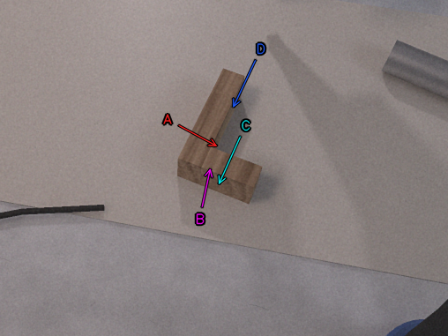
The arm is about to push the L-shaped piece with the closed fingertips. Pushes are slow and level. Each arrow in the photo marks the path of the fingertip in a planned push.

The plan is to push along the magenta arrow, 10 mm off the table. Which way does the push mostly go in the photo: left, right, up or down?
up

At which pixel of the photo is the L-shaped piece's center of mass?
(217, 140)

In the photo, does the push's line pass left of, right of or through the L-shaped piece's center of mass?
Through it

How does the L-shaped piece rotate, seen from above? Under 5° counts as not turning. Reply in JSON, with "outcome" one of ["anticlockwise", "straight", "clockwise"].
{"outcome": "straight"}
